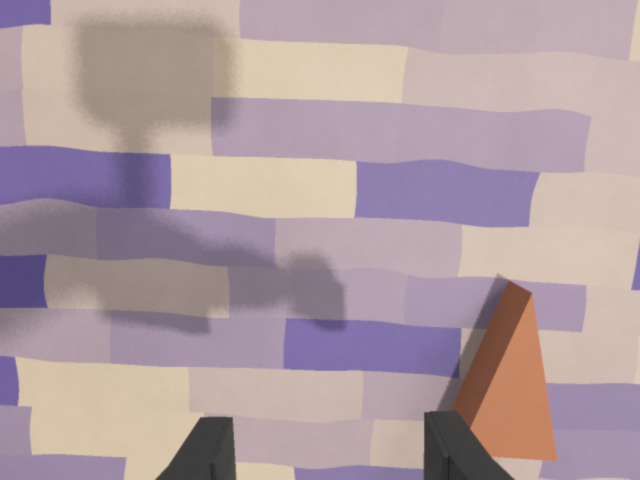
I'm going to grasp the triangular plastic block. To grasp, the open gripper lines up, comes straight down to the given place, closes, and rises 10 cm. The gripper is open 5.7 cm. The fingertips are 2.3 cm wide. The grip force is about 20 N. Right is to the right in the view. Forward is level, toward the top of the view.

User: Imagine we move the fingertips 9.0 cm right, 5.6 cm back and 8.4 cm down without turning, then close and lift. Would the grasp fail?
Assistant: No.

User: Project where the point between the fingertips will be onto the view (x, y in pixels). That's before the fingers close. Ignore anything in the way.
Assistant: (502, 449)
